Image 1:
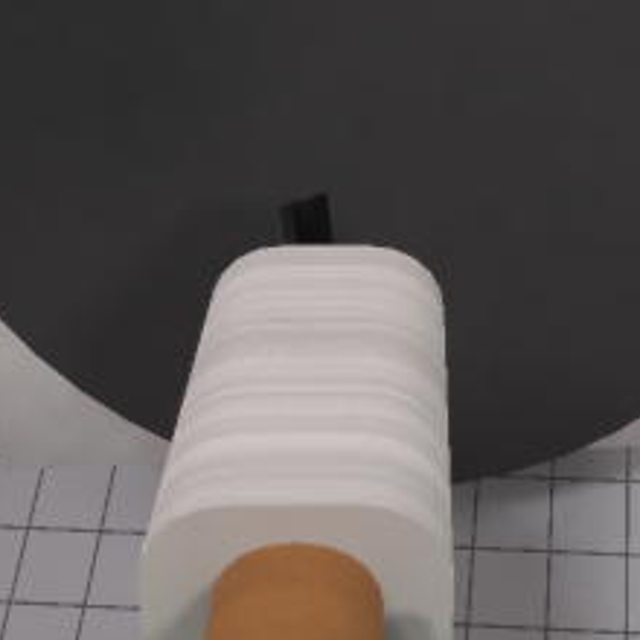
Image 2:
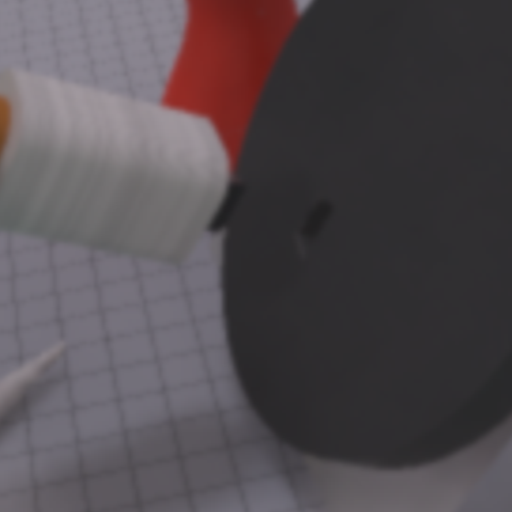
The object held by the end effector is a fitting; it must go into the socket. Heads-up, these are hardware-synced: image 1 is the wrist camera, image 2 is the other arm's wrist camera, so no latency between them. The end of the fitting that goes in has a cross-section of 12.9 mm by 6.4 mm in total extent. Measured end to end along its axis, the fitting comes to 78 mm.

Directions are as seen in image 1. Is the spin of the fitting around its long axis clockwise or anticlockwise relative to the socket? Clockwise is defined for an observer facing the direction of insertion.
clockwise
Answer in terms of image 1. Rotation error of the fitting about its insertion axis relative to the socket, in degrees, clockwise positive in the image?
+4.5
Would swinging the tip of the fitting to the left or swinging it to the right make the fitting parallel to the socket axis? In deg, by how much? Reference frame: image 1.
4.4° right
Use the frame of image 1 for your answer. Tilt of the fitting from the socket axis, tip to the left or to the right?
left
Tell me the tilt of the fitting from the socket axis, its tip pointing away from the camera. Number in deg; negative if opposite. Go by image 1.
-1.3
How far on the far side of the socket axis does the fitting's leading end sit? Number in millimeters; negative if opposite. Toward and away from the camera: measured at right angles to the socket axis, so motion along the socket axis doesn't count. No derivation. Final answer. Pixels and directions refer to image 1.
-4.6
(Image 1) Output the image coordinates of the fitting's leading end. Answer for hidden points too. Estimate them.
(334, 311)
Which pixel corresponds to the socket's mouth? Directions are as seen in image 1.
(307, 241)
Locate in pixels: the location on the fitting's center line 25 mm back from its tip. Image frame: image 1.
(320, 438)
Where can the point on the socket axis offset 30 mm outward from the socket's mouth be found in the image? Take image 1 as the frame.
(269, 351)
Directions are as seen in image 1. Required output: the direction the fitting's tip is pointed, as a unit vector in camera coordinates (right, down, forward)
[-0.04, -0.45, 0.89]
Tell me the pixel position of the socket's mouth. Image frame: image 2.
(312, 223)
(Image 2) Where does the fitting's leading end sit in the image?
(229, 200)
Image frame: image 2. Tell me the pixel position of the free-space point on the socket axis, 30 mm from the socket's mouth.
(196, 185)
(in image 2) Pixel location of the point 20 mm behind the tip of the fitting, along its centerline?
(143, 180)
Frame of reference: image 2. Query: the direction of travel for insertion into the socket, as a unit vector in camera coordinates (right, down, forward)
[0.82, 0.23, 0.52]
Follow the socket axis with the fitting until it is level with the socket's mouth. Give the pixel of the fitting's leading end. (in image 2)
(328, 232)
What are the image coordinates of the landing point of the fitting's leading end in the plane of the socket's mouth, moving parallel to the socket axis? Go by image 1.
(357, 223)
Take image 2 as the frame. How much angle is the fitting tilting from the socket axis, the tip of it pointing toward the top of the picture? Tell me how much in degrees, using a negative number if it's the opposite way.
4.1
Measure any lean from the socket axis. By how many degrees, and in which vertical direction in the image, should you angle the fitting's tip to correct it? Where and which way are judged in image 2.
4.1° down
